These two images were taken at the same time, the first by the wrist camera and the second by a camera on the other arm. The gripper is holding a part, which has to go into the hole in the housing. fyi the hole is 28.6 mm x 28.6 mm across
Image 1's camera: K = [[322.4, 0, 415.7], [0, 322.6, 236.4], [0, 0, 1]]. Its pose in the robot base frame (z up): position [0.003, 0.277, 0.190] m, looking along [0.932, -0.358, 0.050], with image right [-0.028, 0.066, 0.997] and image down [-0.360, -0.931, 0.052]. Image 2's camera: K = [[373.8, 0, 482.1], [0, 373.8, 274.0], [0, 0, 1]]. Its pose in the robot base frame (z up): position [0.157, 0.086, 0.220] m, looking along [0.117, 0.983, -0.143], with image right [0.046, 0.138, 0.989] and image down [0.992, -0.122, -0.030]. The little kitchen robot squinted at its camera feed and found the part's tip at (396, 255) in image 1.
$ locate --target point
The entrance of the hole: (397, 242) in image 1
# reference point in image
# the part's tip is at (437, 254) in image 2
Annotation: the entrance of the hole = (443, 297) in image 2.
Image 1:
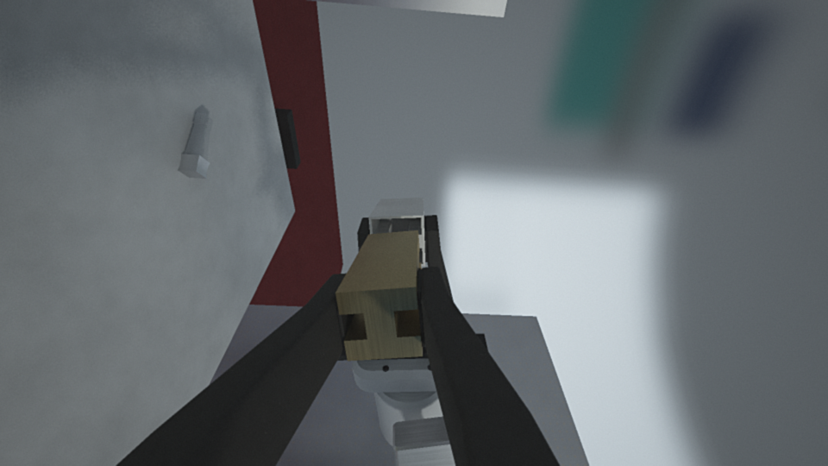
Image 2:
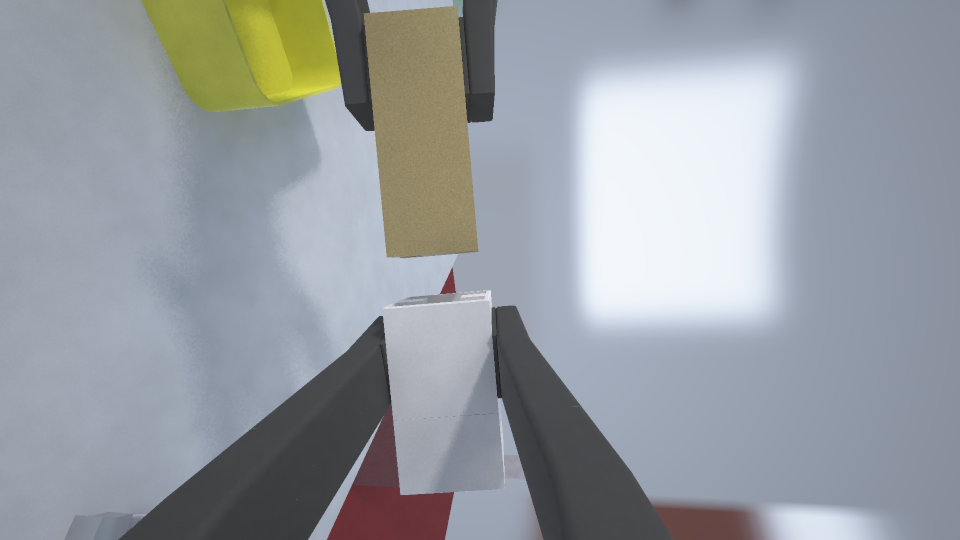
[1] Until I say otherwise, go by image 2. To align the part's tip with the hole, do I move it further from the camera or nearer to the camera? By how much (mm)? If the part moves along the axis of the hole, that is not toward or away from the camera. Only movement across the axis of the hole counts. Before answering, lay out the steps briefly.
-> Image 2: leading end at (437, 254), hole at (443, 297)
Image 1: leading end at (396, 255), hole at (397, 242)
Let g be the gap along the axis, d the offset away from image 2's camera, and s the offset to the right in image 2
s ≈ -0.5 mm
In image 2 it looks 14.2 mm out along the axis: 1.0 g + 0.09 d = 14.2
In image 1 it looks 7.4 mm out along the axis: 0.32 g - 0.86 d - 0.39 s = 7.4
Solving: g = 14.5 mm, d = -3.0 mm
Answer: 3.0 mm further
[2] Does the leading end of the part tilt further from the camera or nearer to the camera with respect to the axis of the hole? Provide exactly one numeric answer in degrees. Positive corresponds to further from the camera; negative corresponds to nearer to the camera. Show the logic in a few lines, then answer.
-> If it were straight, the part would be seen about 91° from end-on
It's seen about 92° from end-on
Its back end leans 92 - 91 = 1° further from the camera, so its leading end points nearer to the camera
Answer: -1
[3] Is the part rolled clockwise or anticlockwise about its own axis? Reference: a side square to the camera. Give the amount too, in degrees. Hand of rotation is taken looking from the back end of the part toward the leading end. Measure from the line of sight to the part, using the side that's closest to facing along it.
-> 6 degrees clockwise
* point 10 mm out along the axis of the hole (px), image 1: (396, 247)
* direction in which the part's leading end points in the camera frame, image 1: [0.02, -0.29, 0.96]
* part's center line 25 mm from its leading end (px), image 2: (430, 177)
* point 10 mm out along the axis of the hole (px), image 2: (440, 268)
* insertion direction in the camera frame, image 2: [0.09, 1.00, 0.04]
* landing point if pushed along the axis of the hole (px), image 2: (441, 298)
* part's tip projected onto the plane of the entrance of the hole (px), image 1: (397, 247)
